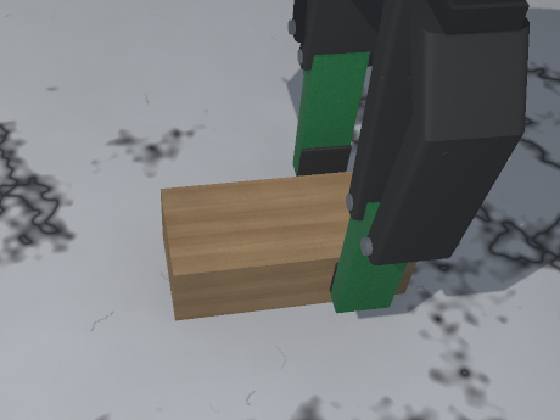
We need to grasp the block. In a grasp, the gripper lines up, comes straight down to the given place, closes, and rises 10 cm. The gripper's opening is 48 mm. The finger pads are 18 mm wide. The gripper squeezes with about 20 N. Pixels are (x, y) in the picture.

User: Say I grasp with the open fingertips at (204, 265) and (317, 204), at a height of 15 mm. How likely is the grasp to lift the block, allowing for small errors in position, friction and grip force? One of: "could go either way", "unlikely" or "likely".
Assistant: unlikely
